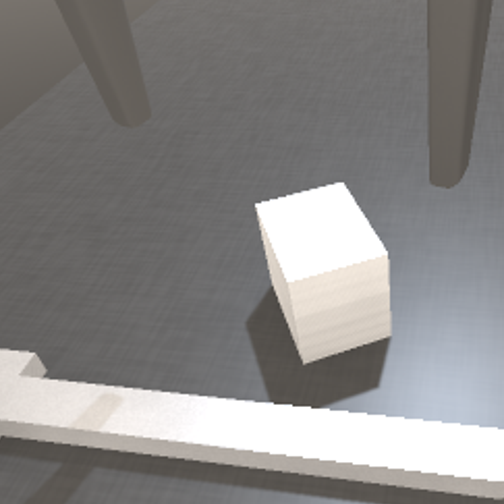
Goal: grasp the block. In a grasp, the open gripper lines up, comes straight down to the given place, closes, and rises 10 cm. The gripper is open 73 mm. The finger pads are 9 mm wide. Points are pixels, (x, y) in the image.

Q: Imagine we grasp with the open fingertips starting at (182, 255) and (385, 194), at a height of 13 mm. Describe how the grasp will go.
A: The fingers miss it, and close on air.
